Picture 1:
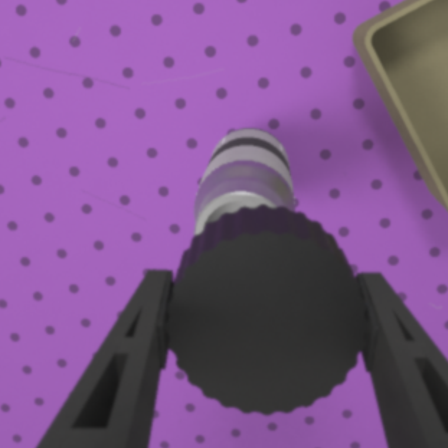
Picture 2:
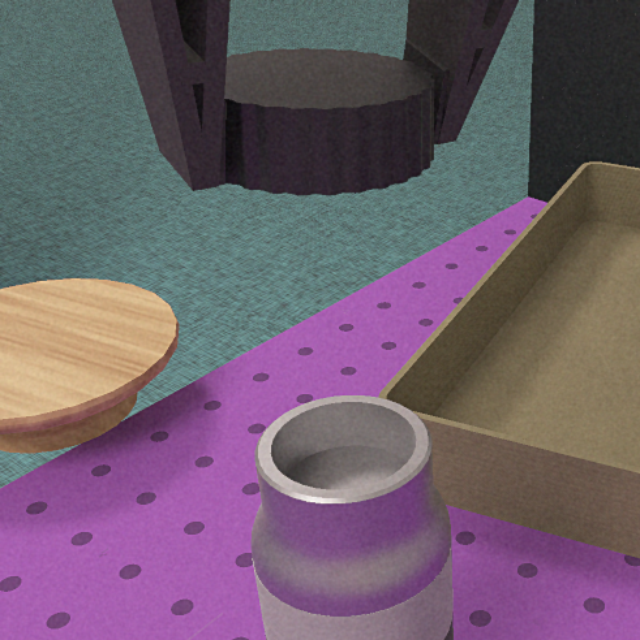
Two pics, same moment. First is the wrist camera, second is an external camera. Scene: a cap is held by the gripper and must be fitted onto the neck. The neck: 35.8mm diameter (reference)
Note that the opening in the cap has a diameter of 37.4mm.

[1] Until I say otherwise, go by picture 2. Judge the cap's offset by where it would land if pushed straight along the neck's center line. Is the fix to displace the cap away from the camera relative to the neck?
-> No
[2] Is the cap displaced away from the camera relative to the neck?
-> Yes
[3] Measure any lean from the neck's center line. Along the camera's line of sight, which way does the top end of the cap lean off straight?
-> Away from the camera
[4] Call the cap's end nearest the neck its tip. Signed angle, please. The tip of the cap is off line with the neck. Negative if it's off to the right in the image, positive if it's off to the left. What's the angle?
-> 2°
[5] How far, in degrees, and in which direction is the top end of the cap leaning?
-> 2° to the right
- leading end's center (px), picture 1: [263, 287]
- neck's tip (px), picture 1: [241, 238]
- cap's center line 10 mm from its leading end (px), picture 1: [265, 312]
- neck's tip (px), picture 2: [344, 443]
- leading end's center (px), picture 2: [318, 155]
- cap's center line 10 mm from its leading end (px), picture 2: [315, 101]
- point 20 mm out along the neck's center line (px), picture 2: [336, 361]
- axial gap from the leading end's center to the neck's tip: 55.2 mm
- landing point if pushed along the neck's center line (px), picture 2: [340, 395]
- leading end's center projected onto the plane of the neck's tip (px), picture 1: [264, 200]
